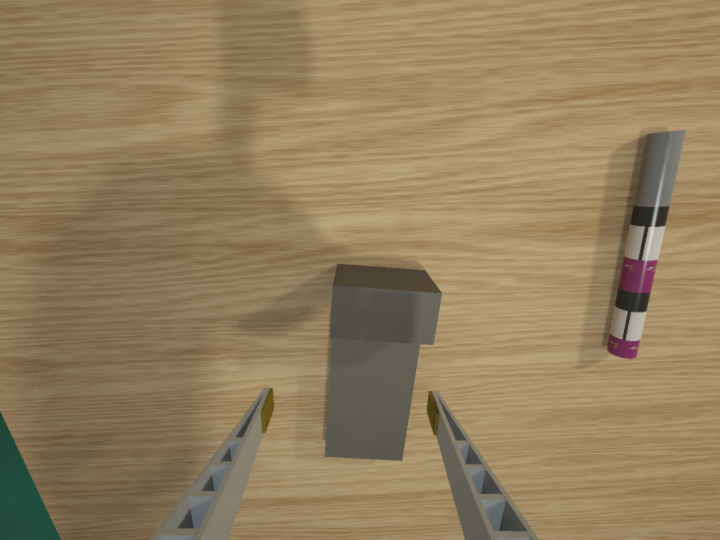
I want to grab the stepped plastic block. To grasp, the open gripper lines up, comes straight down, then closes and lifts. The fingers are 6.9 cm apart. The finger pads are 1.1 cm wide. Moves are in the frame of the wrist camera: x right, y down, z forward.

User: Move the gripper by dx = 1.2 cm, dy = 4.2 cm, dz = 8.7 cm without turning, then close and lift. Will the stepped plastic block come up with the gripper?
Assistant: Yes.

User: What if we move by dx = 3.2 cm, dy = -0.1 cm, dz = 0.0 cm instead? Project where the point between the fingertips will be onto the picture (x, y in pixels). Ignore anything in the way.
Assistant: (421, 396)

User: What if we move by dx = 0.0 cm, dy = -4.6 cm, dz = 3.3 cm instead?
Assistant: (352, 291)

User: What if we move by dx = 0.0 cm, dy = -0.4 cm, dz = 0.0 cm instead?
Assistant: (351, 390)

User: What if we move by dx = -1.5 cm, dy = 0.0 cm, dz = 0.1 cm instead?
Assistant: (318, 398)
